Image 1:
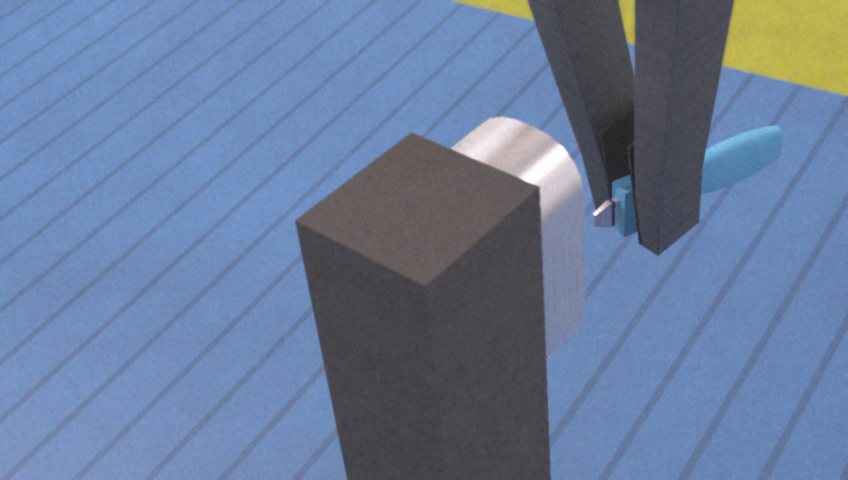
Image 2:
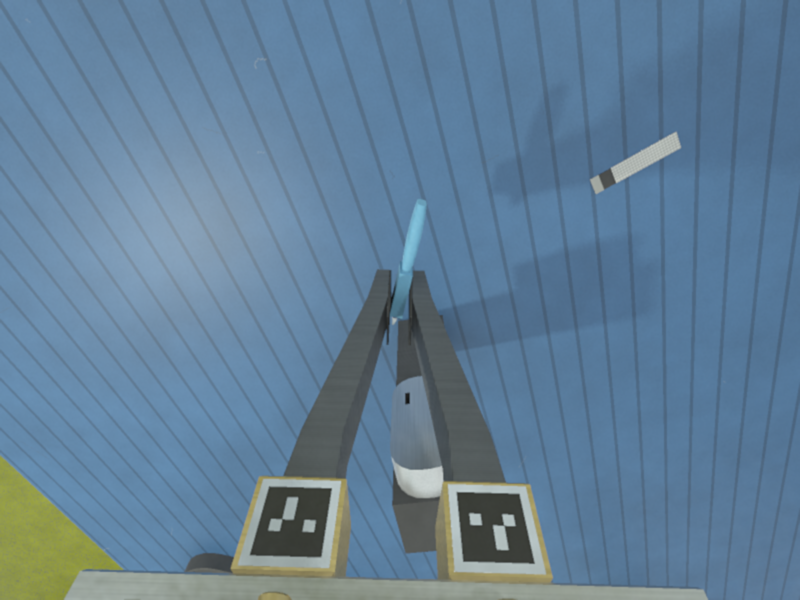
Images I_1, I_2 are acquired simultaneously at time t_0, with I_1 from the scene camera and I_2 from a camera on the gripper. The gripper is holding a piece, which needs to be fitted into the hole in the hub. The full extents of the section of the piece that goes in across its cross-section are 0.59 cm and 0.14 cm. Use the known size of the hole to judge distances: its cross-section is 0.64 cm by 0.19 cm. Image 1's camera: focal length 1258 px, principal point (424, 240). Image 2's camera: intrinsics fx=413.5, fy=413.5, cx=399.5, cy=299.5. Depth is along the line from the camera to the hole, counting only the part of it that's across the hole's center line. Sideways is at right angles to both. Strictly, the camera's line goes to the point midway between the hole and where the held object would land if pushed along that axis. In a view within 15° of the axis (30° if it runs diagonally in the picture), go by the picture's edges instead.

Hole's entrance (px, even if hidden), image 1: (508, 264)
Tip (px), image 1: (594, 220)
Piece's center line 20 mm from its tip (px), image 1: (677, 184)
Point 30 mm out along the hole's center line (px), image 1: (602, 178)
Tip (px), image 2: (393, 322)
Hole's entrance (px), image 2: (407, 398)
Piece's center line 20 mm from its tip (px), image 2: (404, 273)
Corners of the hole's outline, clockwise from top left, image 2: (405, 392), (410, 392), (410, 403), (405, 404)
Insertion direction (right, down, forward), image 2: [0.17, 0.87, 0.46]
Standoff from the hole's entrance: 28.2 mm
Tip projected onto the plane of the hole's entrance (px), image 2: (405, 382)
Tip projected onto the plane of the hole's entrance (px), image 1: (507, 301)

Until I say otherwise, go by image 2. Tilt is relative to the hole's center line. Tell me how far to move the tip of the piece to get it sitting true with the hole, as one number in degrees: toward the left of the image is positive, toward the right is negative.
-21.6°

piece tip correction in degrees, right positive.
21.6

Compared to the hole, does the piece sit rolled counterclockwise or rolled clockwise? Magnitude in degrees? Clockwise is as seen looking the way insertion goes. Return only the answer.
0.0°

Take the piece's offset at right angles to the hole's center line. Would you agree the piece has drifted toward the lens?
No

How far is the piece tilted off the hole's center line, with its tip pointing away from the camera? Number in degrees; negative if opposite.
3.2

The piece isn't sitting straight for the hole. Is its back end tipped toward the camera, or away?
Toward

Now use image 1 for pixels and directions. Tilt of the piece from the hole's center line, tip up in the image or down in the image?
Up

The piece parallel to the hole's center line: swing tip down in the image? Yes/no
Yes
